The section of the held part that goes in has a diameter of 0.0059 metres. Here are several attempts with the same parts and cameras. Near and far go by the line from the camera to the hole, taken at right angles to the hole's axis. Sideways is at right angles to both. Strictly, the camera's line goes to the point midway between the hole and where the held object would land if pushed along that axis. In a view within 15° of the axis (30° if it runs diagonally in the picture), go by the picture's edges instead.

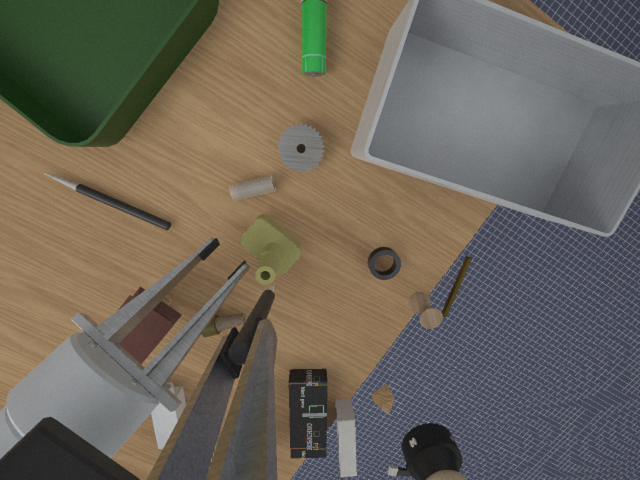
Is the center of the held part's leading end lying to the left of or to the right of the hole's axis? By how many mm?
7 mm right
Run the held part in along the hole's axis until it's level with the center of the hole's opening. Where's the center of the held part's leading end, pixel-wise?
(275, 279)

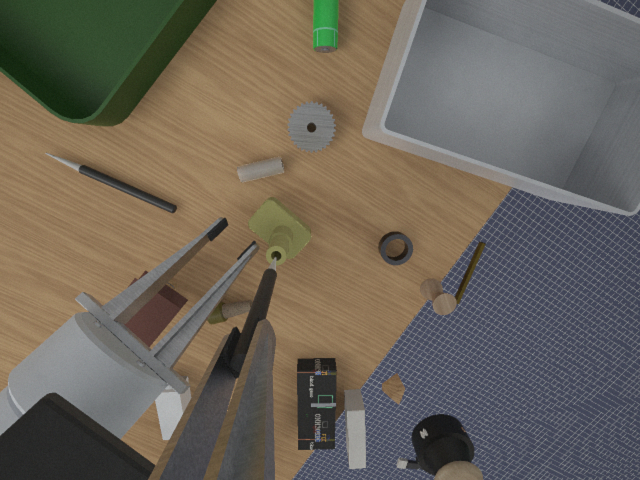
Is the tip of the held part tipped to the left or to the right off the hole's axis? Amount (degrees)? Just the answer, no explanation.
0°
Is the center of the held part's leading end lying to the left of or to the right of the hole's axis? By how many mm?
0 mm
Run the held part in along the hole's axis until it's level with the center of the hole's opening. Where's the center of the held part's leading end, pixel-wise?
(276, 255)

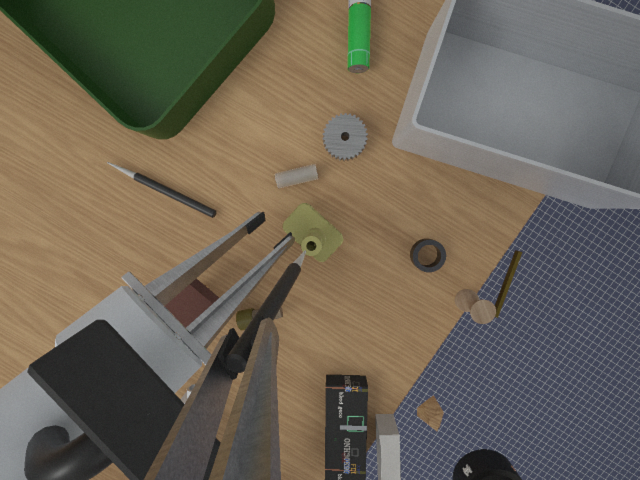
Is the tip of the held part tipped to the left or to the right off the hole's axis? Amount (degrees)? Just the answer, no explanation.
8° right
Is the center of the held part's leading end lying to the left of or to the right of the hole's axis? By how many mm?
3 mm left
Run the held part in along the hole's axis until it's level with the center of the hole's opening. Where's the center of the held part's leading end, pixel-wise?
(306, 248)

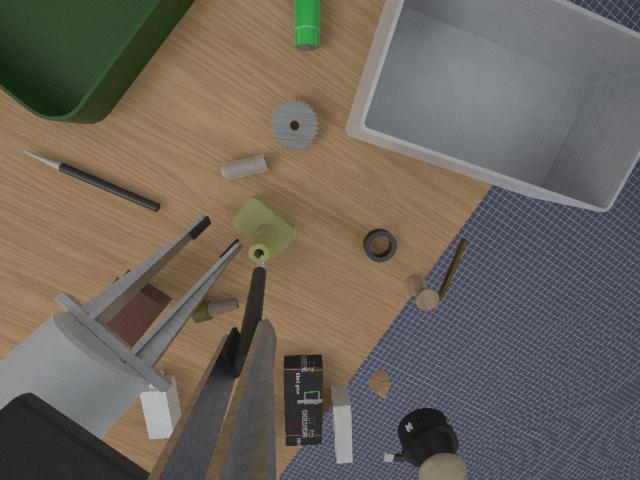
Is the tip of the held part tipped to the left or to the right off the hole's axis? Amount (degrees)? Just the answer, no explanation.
4° left
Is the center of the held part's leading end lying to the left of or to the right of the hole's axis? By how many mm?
2 mm right
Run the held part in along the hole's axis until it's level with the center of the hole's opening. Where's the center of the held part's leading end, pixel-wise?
(263, 252)

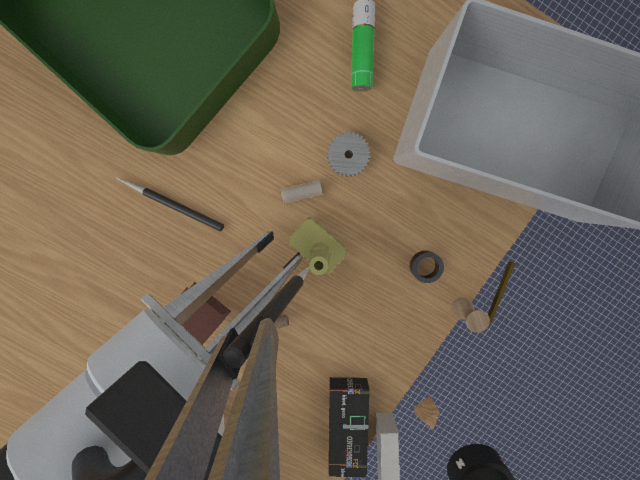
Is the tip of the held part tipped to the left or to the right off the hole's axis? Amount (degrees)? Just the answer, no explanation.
10° right
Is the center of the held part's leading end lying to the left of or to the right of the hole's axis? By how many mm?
6 mm left
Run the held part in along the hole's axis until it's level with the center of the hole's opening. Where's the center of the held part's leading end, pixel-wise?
(310, 260)

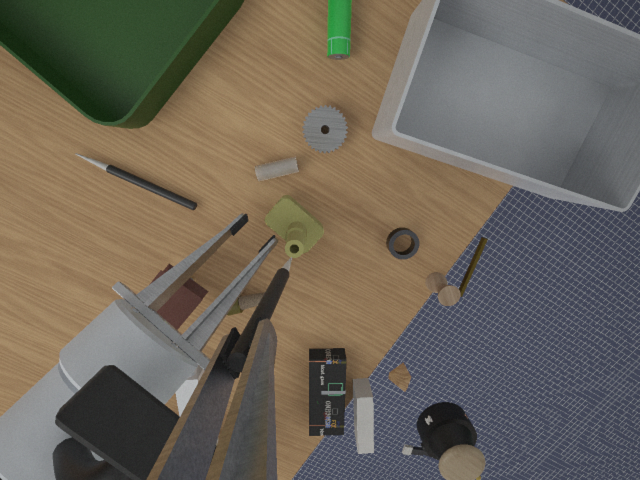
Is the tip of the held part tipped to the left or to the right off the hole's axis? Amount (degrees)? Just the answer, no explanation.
6° right
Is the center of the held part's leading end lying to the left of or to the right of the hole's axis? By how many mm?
1 mm left
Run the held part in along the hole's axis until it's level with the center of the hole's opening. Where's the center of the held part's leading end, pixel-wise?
(292, 248)

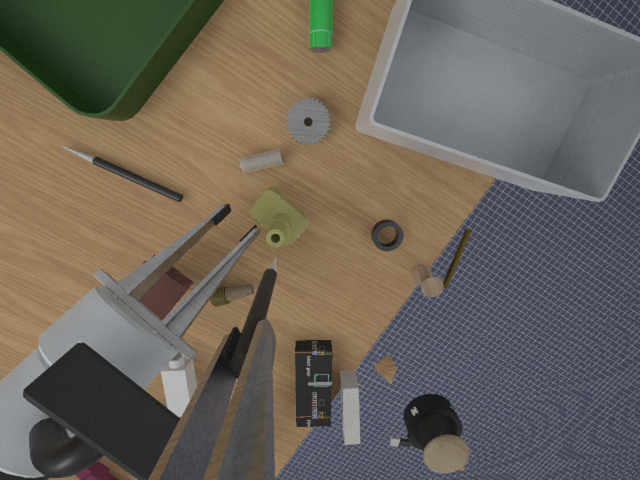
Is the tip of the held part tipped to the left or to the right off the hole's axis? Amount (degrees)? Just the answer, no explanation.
0°
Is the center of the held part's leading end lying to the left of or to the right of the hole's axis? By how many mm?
5 mm right
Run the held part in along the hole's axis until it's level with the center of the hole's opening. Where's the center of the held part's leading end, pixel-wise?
(279, 246)
